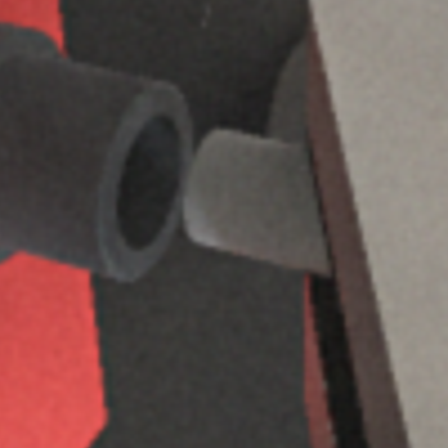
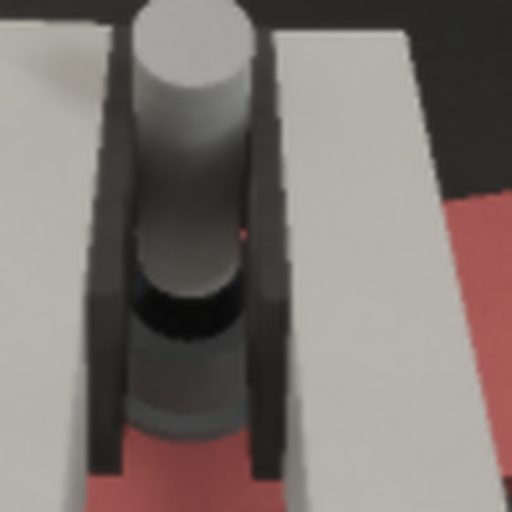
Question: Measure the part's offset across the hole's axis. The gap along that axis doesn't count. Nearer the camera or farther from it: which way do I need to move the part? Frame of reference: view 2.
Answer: Nearer the camera.
